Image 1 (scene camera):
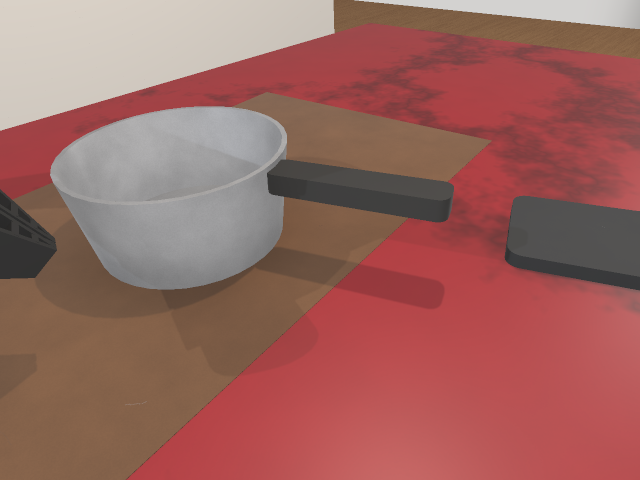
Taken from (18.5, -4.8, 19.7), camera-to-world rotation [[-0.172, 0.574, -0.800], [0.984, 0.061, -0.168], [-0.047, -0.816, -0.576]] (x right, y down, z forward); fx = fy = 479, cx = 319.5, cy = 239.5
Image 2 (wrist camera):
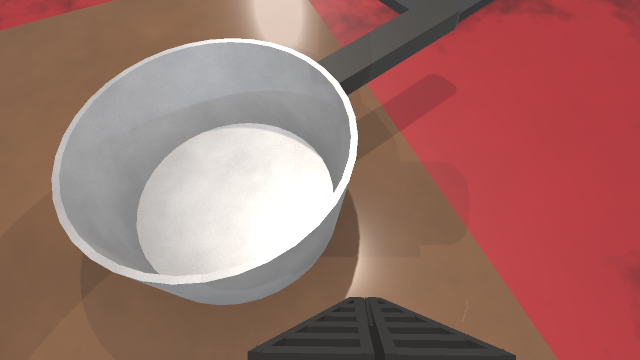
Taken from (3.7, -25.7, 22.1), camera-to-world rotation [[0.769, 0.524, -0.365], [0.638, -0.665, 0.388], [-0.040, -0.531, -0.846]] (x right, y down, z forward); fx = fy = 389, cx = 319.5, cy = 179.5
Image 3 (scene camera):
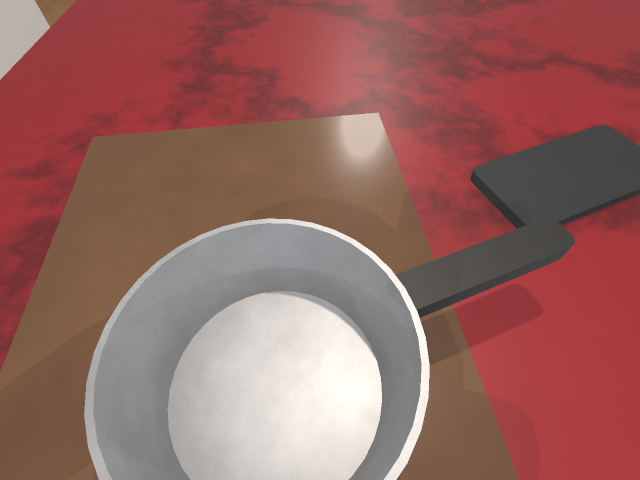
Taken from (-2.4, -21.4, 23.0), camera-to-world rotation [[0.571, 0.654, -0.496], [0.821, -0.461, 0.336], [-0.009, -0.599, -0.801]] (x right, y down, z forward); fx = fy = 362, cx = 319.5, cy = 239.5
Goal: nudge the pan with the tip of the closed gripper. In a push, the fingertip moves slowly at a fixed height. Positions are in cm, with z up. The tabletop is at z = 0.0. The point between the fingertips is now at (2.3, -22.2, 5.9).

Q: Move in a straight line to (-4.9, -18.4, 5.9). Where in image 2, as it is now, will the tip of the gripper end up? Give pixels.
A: (294, 164)

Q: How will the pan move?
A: It slides, and turns counterclockwise by about 15° (seen from above).
